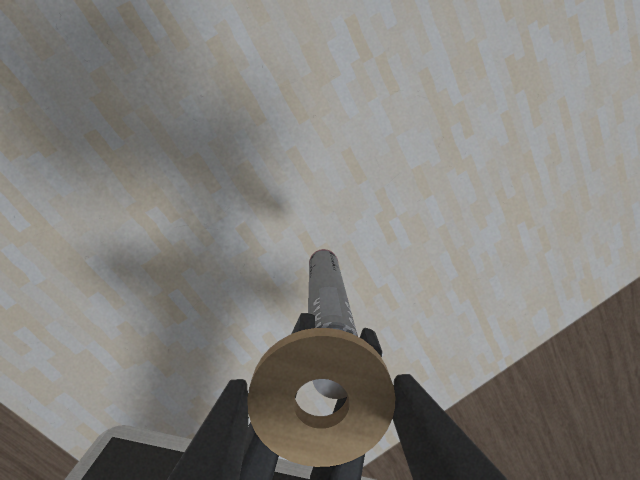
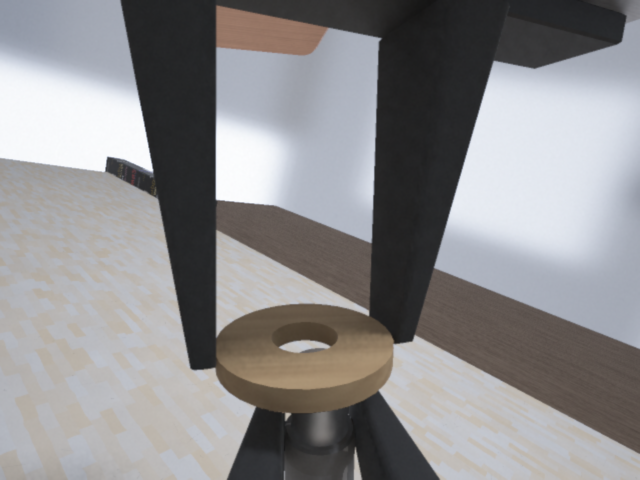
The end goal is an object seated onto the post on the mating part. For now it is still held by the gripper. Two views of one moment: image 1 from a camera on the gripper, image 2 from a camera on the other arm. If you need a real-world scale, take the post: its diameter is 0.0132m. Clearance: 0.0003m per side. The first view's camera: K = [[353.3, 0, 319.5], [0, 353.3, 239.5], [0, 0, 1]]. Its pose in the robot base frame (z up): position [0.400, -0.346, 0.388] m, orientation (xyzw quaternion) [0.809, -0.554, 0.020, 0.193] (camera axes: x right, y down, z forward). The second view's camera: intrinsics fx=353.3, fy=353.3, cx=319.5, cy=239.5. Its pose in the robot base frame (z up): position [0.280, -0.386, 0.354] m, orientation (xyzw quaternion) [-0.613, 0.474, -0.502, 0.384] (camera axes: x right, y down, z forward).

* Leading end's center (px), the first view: [321, 392]
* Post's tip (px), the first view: [336, 377]
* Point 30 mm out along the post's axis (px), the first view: [347, 472]
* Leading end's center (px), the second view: [304, 356]
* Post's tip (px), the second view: [320, 362]
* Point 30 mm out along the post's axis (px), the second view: [321, 229]
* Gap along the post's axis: 3.5 mm
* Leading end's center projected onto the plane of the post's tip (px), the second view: [304, 371]
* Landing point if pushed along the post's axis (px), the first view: [320, 384]

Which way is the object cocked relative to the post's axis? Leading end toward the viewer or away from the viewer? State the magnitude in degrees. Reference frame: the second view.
0 degrees

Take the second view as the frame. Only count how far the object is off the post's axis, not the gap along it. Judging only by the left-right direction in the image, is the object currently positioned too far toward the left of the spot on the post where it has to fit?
Yes

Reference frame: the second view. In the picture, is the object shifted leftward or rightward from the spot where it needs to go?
It's shifted leftward.

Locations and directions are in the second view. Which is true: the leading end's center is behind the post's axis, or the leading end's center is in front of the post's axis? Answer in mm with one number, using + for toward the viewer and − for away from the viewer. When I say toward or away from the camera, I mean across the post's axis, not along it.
+3.3

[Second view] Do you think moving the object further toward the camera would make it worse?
Yes
